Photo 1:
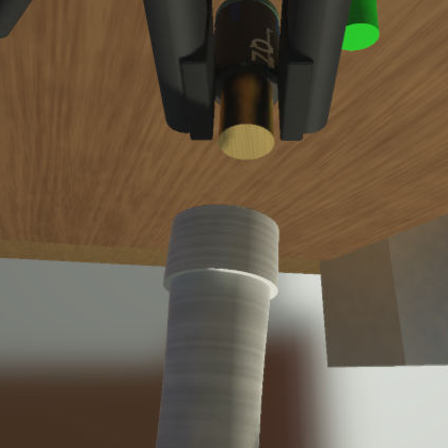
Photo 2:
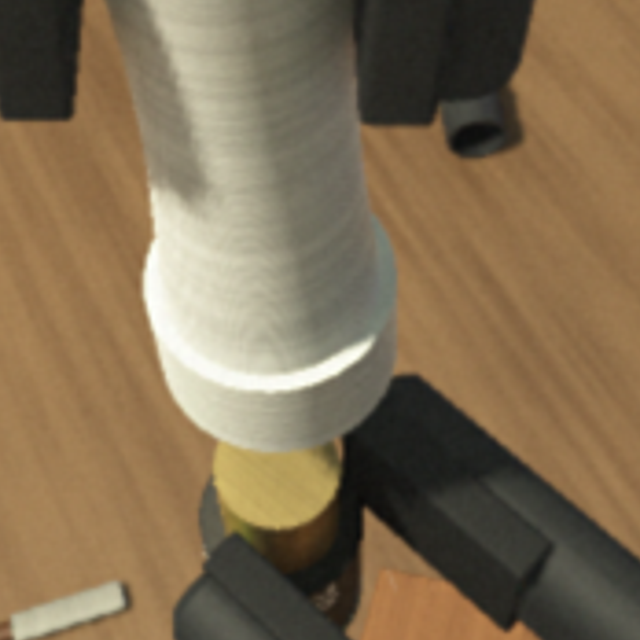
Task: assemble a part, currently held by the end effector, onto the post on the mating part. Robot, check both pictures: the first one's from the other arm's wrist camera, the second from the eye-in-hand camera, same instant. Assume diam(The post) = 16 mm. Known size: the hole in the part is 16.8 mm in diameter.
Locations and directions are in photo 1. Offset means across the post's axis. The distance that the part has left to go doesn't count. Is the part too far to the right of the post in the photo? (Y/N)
N
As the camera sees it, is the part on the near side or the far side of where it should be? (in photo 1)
the far side
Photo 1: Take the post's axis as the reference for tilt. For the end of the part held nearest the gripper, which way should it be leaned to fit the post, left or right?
right
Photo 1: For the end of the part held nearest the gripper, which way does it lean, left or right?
left
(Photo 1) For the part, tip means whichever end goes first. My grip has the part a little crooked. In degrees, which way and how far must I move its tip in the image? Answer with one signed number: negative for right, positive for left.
3°
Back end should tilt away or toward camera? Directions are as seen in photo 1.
toward
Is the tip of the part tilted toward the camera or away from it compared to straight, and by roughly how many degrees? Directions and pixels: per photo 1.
Toward the camera, 5°
